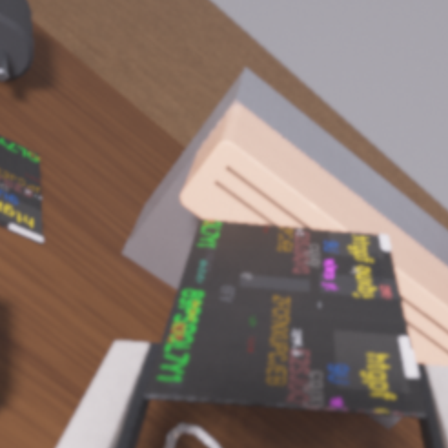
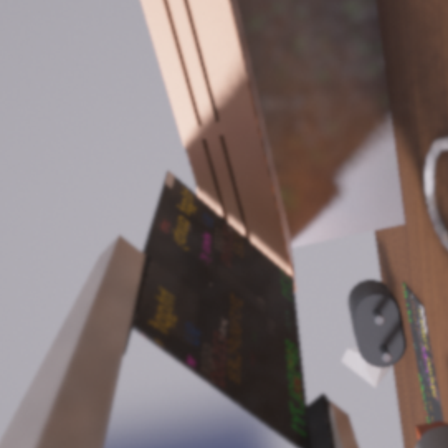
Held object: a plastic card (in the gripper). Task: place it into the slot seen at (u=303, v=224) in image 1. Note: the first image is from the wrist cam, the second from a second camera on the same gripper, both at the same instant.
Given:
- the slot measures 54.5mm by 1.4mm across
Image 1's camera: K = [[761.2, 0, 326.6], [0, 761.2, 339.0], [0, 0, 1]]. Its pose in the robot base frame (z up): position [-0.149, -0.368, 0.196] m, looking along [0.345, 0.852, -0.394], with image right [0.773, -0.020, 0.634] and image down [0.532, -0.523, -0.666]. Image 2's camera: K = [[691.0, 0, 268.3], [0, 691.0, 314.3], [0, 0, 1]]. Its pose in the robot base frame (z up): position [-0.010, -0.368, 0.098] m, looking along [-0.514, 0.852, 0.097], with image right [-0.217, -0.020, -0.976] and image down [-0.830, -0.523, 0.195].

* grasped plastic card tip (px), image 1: (294, 227)
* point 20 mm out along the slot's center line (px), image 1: (303, 254)
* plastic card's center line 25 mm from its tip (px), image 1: (293, 266)
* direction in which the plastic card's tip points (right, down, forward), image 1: [-0.02, -0.52, 0.85]
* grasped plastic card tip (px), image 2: (233, 226)
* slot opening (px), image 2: (226, 220)
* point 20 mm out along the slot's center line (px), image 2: (224, 248)
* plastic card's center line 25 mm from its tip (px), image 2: (230, 262)
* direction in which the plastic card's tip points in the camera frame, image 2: [-0.02, -0.52, 0.85]
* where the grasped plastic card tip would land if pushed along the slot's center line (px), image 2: (233, 224)
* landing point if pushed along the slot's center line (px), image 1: (294, 225)

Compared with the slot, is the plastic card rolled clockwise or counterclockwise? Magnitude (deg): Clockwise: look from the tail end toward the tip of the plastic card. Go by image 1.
33 deg counterclockwise

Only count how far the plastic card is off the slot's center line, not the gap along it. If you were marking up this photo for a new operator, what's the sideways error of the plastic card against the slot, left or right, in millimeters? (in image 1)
Left, 3 mm

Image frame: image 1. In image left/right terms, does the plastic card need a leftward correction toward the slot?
No

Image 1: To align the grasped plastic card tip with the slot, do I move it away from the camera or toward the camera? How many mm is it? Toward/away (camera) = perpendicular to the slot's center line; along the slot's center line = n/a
0 mm

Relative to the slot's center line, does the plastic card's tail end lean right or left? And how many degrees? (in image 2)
0 deg

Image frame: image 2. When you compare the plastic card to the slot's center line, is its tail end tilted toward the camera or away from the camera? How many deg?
0 deg
